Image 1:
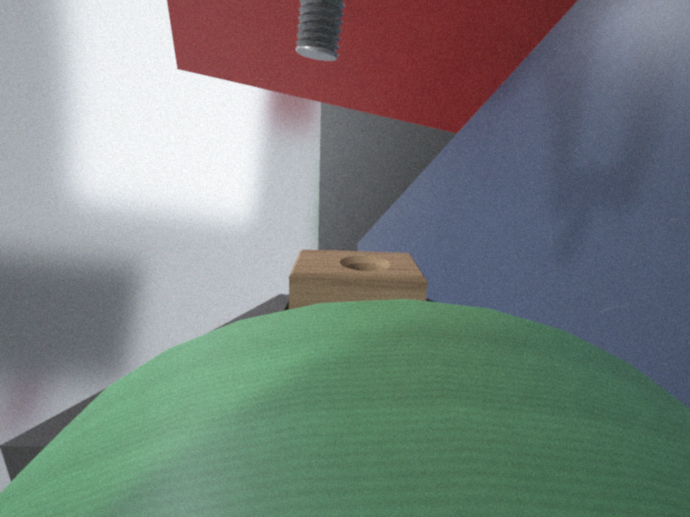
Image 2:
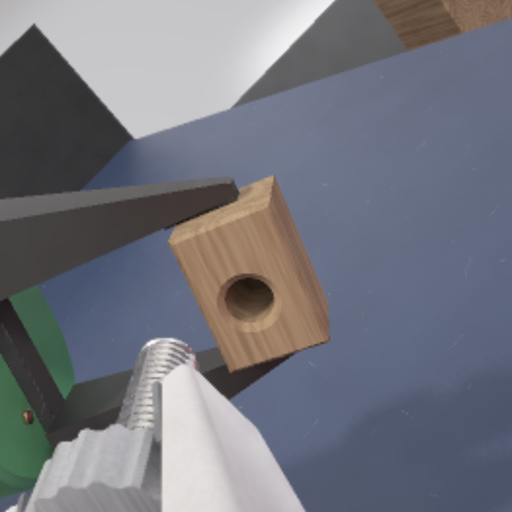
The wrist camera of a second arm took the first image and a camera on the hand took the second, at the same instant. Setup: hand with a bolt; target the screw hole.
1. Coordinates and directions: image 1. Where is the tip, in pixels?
(316, 55)
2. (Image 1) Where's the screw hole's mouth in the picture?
(365, 262)
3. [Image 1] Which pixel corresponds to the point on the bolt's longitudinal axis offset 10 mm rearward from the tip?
(321, 13)
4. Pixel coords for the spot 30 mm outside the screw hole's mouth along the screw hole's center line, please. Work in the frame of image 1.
(370, 171)
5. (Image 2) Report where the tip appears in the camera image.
(168, 362)
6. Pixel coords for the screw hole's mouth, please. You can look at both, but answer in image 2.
(249, 303)
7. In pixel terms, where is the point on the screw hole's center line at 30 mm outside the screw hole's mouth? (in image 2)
(239, 354)
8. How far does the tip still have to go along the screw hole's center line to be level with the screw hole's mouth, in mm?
60.5 mm
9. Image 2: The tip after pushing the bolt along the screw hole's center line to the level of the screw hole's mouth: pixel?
(206, 254)
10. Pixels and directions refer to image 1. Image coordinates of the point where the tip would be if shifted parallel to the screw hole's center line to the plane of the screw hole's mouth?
(314, 265)
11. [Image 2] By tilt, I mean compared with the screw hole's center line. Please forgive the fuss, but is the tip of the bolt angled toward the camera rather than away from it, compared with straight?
Yes
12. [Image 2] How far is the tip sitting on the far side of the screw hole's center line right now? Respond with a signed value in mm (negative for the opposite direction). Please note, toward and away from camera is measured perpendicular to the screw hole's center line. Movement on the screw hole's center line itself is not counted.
-10.4
